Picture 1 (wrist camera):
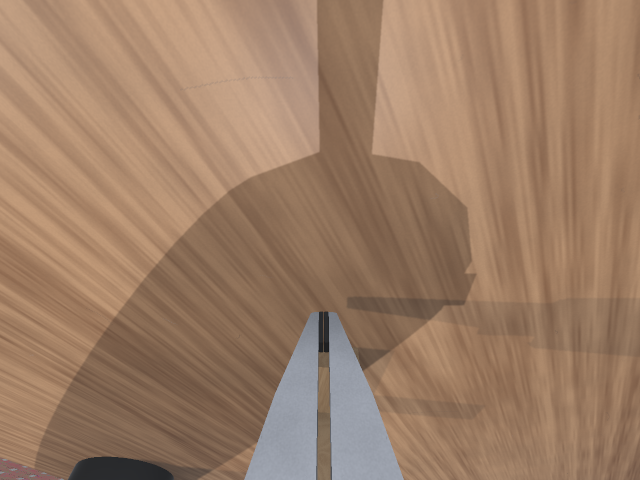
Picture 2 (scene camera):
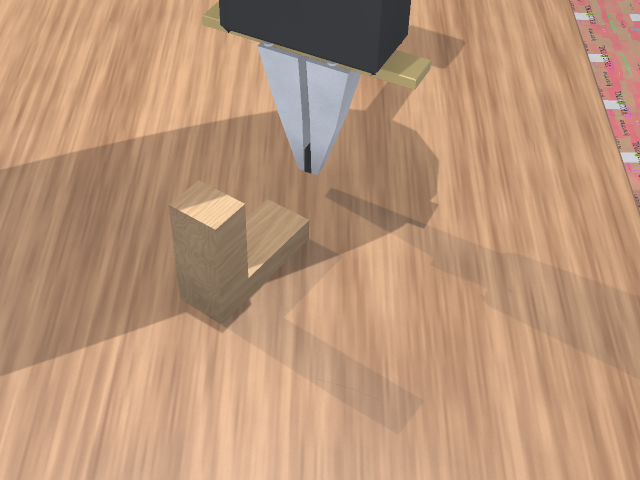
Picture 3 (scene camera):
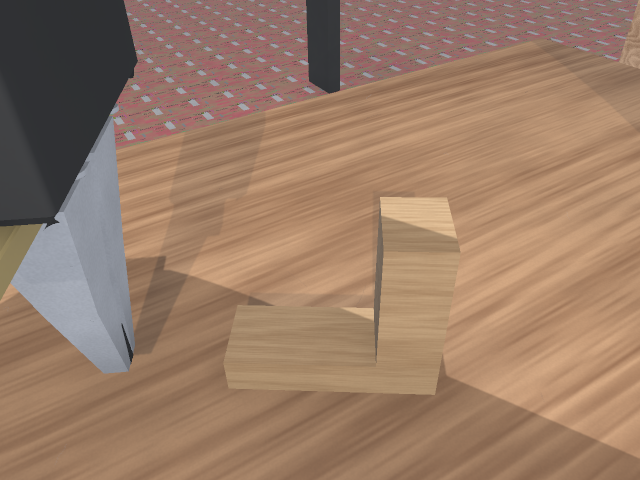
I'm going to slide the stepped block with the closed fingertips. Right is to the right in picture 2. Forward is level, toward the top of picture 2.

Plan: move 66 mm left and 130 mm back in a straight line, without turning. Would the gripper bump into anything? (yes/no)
yes
